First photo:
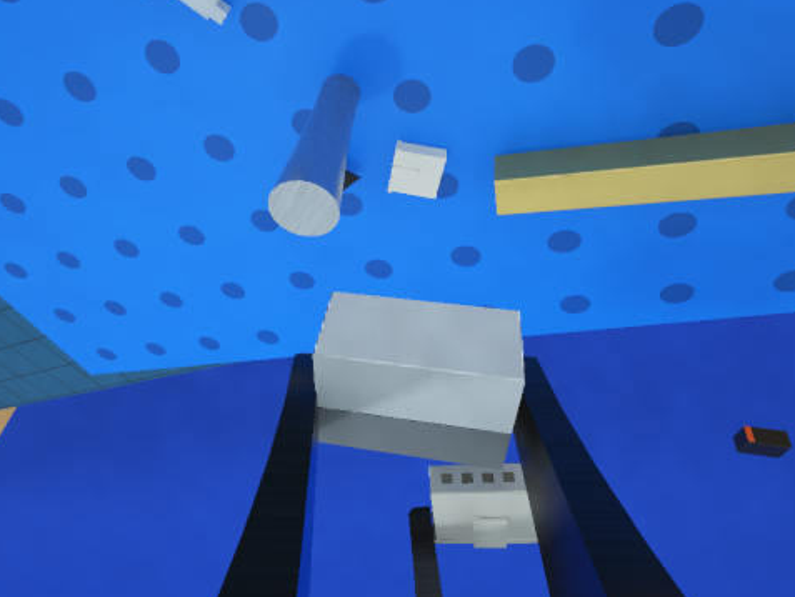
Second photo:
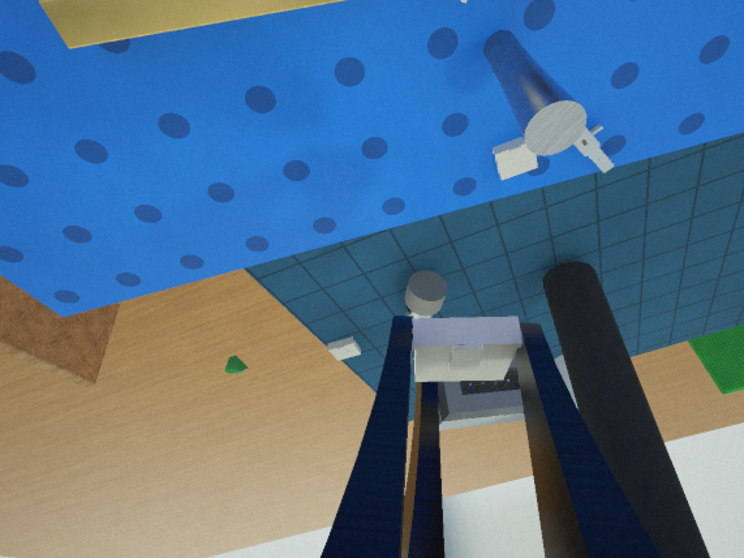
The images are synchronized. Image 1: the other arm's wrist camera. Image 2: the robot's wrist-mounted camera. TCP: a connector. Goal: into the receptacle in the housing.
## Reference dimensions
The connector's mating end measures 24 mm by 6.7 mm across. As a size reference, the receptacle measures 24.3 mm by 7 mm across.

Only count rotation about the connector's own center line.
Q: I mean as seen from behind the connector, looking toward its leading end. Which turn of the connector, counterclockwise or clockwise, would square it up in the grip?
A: clockwise
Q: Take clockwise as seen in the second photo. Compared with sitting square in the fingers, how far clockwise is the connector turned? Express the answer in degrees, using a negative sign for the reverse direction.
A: -5
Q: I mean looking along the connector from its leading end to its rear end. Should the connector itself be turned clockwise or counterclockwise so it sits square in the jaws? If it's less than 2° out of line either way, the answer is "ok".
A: counterclockwise
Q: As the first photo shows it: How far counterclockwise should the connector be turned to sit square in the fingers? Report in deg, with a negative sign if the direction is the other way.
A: 5
